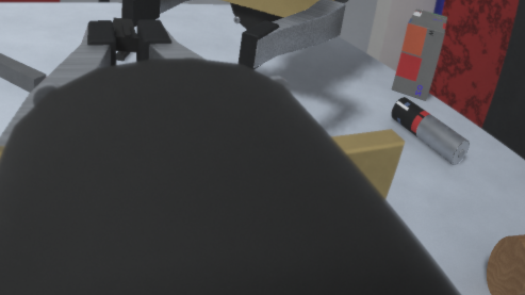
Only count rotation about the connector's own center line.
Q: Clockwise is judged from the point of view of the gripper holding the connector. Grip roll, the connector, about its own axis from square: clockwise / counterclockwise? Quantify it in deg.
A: Clockwise, 6.4°

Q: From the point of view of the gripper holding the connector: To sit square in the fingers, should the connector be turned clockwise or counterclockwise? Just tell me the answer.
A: Counterclockwise
